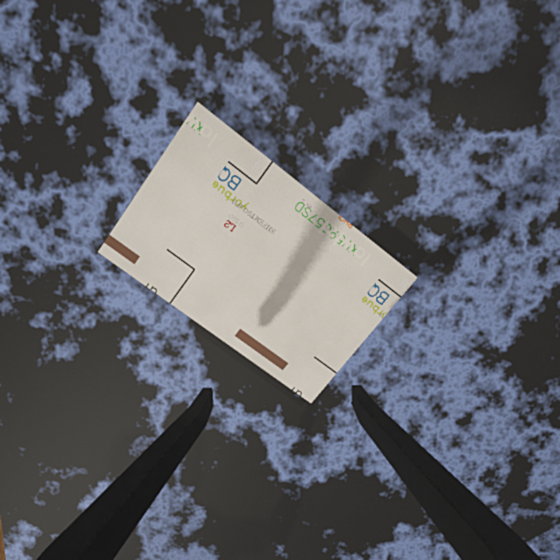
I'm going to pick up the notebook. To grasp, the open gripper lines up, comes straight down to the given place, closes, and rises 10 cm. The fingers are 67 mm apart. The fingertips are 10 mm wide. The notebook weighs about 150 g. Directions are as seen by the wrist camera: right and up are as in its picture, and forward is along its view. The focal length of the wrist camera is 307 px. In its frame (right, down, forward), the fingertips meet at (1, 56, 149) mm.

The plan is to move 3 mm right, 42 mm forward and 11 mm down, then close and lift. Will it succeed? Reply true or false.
false

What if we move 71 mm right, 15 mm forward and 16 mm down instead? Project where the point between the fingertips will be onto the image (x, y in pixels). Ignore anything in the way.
(415, 415)

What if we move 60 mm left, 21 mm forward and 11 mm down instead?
(173, 401)
